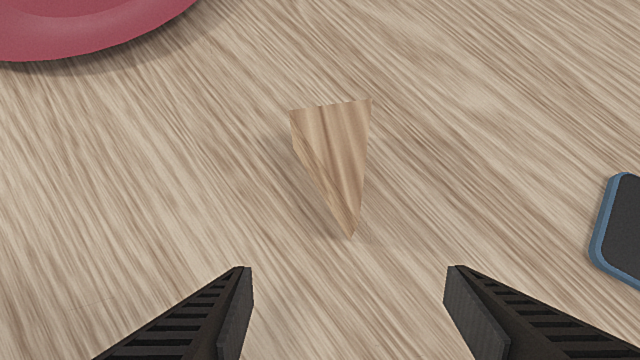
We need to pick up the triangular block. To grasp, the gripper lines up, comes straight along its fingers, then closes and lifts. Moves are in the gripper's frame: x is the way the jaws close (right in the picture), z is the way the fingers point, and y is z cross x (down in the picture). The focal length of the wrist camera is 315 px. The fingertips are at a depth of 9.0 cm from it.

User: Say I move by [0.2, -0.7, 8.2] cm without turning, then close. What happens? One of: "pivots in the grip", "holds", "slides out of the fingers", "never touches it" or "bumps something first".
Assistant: holds

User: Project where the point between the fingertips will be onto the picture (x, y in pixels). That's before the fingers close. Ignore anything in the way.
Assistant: [337, 178]

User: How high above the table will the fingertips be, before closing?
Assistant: 3.3 cm

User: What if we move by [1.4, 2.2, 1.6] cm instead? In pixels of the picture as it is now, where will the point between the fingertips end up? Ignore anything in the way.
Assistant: [381, 309]

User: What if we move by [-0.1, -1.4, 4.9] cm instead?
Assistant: [335, 185]

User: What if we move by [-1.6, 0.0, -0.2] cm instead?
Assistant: [291, 289]

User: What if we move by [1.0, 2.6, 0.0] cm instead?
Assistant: [378, 357]
